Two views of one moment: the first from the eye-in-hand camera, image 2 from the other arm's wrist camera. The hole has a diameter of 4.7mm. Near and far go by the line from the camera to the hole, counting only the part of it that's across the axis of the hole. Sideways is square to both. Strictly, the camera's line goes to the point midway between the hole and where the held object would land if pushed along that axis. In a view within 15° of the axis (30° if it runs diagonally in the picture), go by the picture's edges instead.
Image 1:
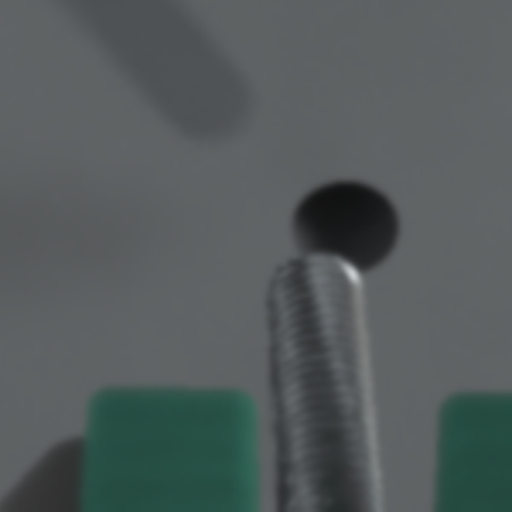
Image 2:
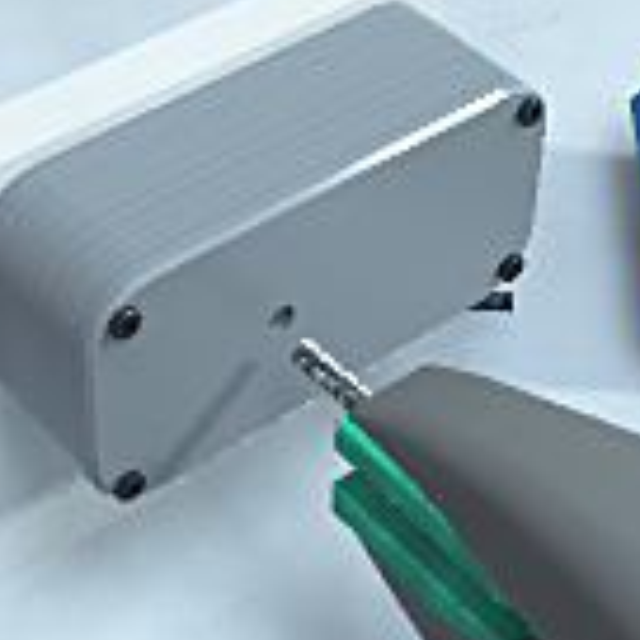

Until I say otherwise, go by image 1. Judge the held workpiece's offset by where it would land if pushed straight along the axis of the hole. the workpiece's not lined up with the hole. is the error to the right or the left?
to the left
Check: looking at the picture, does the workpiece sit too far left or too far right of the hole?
Too far left
